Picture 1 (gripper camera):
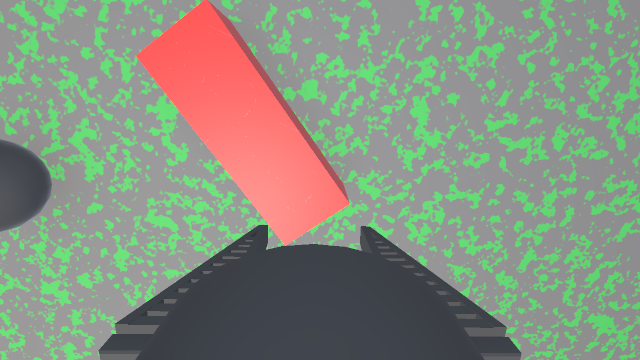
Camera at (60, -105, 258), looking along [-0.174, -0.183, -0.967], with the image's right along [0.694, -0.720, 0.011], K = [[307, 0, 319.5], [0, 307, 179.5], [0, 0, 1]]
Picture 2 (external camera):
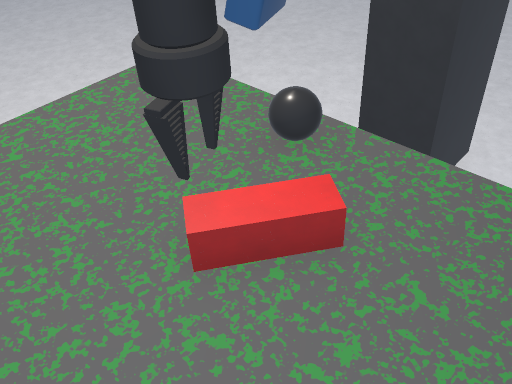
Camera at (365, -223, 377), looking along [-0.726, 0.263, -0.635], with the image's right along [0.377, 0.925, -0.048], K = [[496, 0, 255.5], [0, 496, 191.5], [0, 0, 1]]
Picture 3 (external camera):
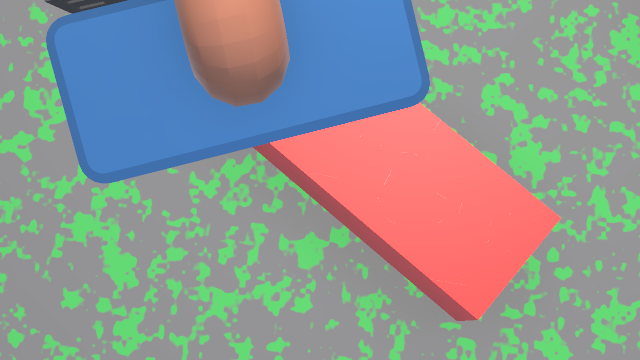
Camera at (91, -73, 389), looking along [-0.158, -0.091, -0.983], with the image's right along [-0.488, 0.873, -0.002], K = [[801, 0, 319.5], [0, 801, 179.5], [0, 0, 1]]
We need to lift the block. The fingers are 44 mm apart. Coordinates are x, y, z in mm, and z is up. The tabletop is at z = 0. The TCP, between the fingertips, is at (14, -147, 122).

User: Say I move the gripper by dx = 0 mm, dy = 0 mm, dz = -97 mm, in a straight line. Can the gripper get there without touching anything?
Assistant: No
